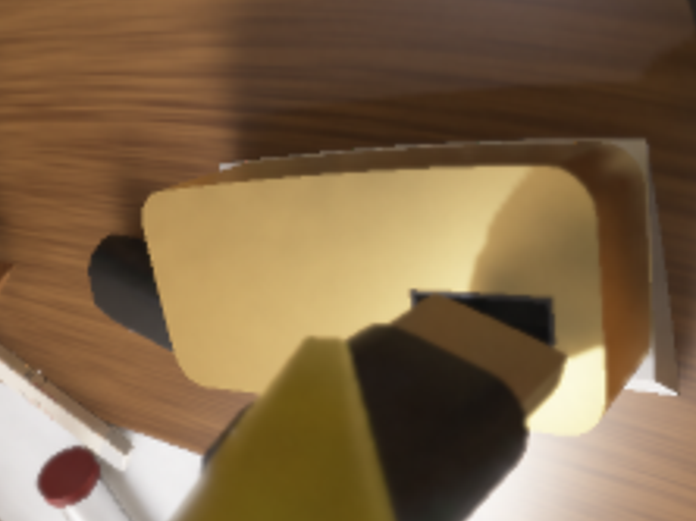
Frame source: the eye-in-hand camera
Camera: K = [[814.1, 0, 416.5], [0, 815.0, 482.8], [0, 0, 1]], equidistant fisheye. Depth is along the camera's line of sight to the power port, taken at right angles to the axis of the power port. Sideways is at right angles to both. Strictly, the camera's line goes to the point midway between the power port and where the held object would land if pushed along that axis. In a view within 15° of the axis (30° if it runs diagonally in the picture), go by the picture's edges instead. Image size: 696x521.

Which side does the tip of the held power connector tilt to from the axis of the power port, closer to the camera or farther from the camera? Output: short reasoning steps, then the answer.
Tip at (494, 348)
20 mm back along its center line: (407, 422)
If it were straight, that would be at (412, 416)
The difference has a component of 8.0 px farther from the camera
At about 6.93 px/mm, that's 8.0 / 6.93 = 1.2 mm
Its rear end leans asin(1.2 / 20) = 3° that way, so its tip points closer to the camera
So: closer

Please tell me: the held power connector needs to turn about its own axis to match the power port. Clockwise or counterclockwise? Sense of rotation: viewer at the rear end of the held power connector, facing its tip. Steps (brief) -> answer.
Across its tip, its midline runs from (430, 318) to (561, 381)
Matched to the power port, that would run from (430, 341) to (564, 357)
So it's rolled about 21° clockwise
So: counterclockwise

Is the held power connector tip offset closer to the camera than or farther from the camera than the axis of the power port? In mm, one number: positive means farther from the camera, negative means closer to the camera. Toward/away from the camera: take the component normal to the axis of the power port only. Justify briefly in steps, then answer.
Tip at (494, 348), power port at (481, 328)
Gap along the axis ≈ 6.4 mm
Pushed straight in, it lands at (515, 331)
Its miss has a component of 25.2 px closer to the camera
Scale that way ≈ 6.25 px/mm
Offset = 25.2 / 6.25 = 4.0 mm
So: -4.0
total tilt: 3 degrees
